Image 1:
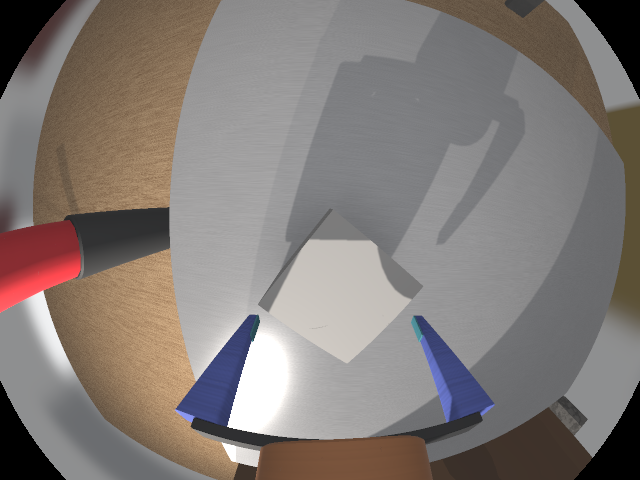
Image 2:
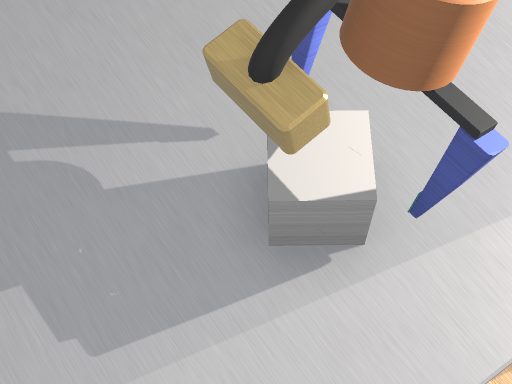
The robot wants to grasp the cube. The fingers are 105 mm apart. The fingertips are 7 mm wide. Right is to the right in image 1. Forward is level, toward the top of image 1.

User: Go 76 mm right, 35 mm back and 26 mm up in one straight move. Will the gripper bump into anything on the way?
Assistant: No.
